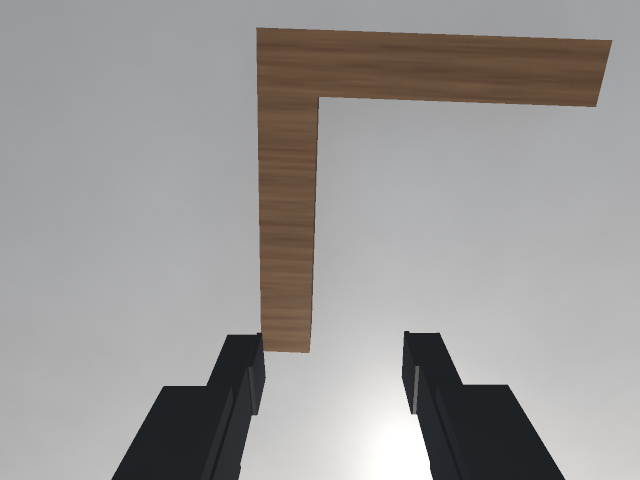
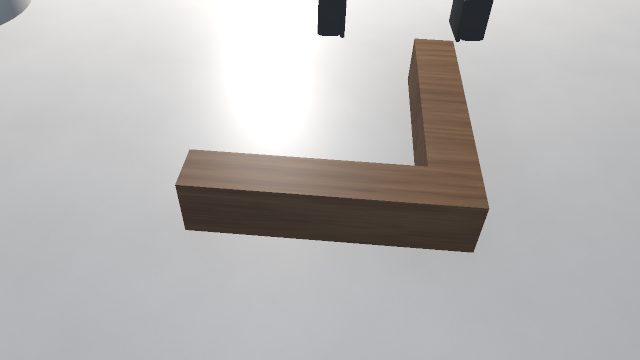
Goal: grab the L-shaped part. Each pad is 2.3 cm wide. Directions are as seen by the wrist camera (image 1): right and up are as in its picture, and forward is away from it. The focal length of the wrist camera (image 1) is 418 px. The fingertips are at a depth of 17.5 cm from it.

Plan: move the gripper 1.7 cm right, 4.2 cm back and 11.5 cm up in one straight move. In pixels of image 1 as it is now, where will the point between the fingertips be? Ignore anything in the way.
[389, 30]

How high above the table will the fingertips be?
3.3 cm

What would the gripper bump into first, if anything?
Nothing
